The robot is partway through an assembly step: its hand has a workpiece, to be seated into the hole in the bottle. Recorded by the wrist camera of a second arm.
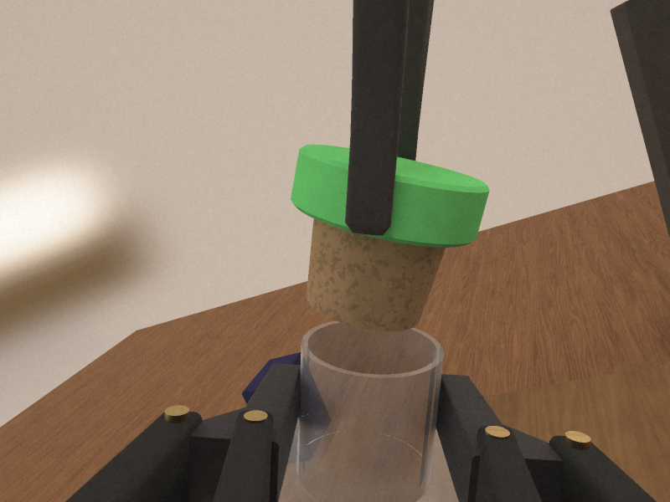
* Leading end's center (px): [363, 306]
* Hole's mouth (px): [372, 344]
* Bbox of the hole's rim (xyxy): [307, 320, 436, 374]
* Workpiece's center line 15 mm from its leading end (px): [375, 249]
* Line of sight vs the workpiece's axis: 70°
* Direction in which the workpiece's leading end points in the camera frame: [-0.19, 0.94, 0.27]
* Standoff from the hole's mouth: 1.0 cm
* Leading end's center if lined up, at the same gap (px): [374, 307]
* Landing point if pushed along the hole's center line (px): [360, 343]
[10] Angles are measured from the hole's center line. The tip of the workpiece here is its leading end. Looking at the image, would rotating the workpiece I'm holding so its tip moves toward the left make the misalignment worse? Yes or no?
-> Yes
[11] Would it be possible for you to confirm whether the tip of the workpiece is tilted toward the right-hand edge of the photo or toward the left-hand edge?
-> It is tilted toward the left-hand edge.
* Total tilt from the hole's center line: 8°
